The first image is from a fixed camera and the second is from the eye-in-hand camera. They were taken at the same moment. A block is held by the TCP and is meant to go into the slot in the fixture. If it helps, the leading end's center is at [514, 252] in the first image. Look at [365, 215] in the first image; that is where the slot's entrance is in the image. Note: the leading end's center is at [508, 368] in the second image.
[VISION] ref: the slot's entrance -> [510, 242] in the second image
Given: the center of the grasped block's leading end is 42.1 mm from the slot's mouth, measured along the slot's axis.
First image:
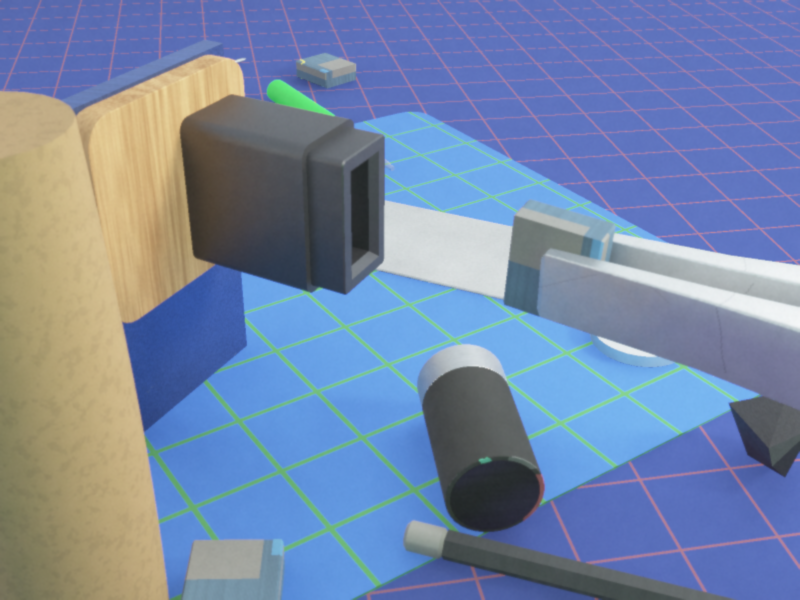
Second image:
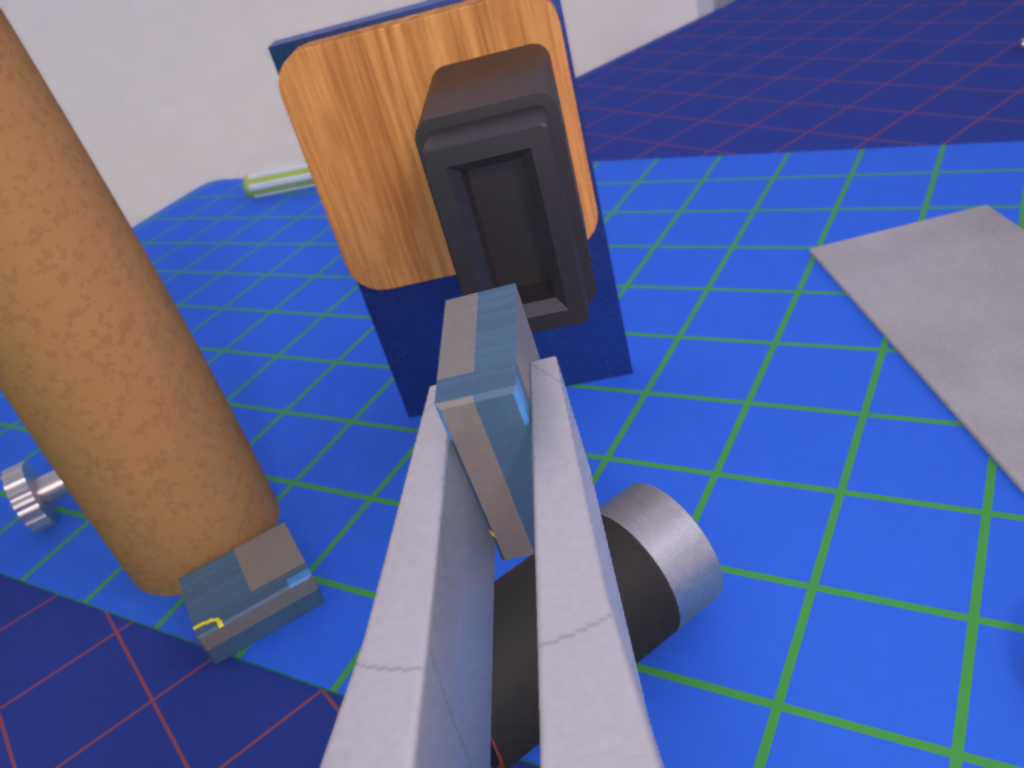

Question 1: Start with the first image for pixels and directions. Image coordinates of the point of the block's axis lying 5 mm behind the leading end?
[533, 258]
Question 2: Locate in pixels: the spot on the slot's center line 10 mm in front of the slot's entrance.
[399, 224]
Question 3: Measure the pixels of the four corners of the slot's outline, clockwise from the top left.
[354, 175], [375, 160], [375, 252], [355, 269]
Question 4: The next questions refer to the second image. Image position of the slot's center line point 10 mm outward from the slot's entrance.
[510, 267]
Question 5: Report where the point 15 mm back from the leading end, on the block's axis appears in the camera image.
[508, 441]
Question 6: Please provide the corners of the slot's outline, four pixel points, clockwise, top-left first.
[460, 176], [521, 161], [555, 302], [499, 314]
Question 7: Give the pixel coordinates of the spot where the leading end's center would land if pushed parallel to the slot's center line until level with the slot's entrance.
[509, 239]
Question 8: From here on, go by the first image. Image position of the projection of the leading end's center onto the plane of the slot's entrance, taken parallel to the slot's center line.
[365, 214]
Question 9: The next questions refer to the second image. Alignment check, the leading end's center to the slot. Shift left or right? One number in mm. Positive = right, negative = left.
0.1
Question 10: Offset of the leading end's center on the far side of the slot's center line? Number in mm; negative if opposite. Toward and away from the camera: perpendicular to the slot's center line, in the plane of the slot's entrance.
-0.5
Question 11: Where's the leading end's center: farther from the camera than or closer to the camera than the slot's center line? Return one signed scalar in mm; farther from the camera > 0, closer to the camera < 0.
-0.5
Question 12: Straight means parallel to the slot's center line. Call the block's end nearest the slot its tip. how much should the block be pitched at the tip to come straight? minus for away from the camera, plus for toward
-3°
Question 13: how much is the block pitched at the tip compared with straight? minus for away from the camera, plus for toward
+3°
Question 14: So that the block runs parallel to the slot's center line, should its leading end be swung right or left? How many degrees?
0°
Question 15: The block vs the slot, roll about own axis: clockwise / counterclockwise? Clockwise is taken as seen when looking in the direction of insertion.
counterclockwise
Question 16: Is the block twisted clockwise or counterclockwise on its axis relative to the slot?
counterclockwise
